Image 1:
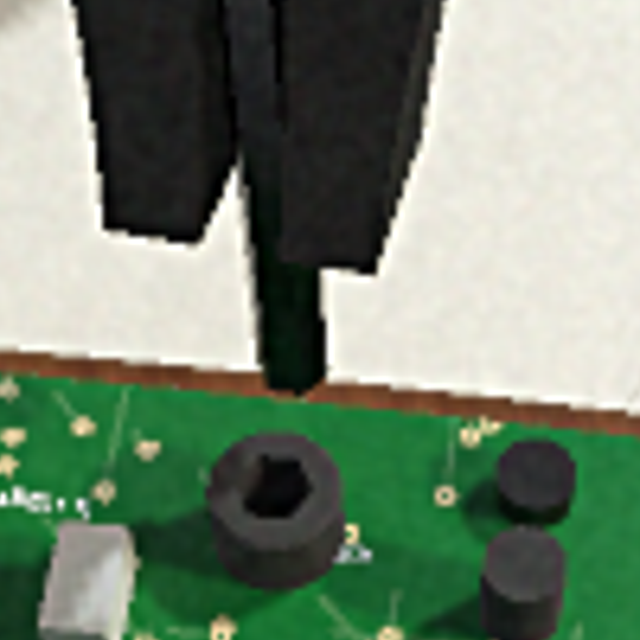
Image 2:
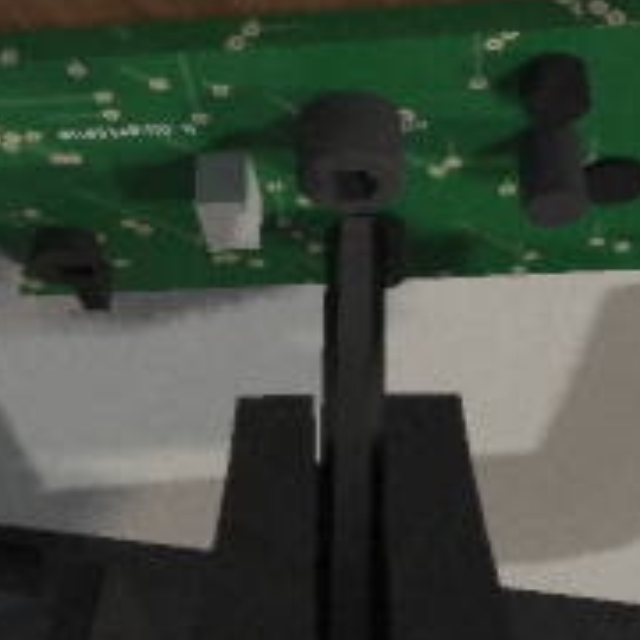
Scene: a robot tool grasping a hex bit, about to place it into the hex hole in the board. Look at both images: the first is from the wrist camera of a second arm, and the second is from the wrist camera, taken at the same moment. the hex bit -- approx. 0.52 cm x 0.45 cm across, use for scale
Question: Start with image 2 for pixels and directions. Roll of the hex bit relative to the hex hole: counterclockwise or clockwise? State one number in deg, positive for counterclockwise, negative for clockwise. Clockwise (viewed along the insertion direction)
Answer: -5

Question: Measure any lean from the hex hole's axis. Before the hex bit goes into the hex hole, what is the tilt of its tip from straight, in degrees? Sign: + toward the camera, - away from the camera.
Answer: -4°

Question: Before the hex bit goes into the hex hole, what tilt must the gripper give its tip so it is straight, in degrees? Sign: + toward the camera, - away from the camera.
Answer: +4°

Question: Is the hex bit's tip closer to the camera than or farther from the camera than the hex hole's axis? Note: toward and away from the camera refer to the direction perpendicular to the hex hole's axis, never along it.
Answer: Closer

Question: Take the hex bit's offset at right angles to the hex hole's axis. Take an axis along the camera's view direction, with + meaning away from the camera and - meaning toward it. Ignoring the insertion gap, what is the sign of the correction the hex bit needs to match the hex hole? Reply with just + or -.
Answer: +

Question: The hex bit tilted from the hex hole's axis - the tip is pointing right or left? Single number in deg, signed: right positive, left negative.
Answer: 1
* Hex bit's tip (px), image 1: [292, 370]
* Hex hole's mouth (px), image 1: [273, 487]
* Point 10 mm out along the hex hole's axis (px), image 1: [264, 417]
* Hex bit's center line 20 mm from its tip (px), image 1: [276, 186]
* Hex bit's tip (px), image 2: [356, 228]
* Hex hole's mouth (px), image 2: [349, 186]
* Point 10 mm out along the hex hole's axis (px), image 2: [349, 280]
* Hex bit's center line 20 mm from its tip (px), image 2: [353, 437]
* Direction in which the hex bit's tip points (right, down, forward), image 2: [0.03, -0.84, 0.54]
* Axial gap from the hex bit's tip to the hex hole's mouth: 7.9 mm
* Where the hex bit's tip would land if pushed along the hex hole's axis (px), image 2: [356, 153]
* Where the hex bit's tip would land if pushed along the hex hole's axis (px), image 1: [298, 427]
